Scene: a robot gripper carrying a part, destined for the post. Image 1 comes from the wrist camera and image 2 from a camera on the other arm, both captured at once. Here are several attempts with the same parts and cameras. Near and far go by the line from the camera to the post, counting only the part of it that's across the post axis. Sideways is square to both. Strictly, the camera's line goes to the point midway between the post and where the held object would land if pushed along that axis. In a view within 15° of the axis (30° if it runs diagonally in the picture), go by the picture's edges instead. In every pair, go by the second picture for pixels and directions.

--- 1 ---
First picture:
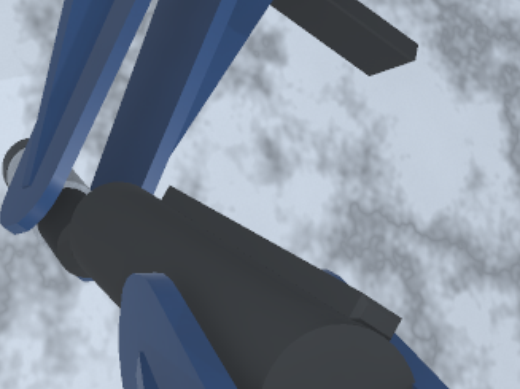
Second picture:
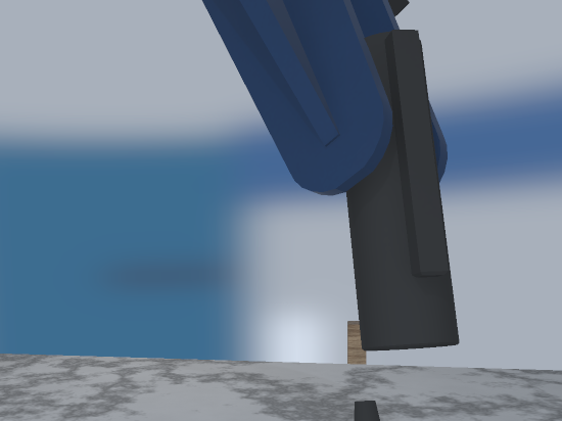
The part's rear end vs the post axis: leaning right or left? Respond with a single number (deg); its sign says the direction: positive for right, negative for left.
1
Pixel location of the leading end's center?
[409, 347]

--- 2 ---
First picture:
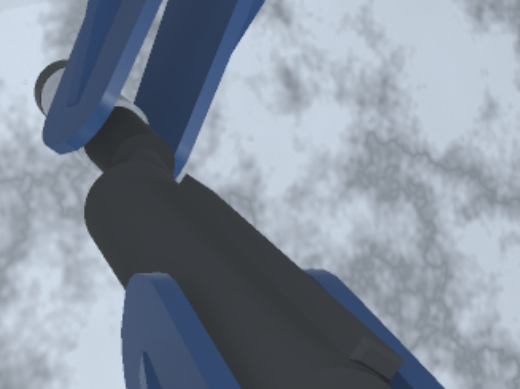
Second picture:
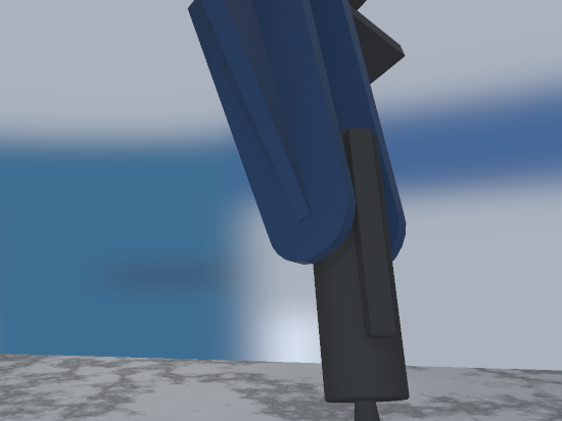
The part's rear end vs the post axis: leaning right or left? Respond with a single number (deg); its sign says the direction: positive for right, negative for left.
1
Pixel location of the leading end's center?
[366, 400]
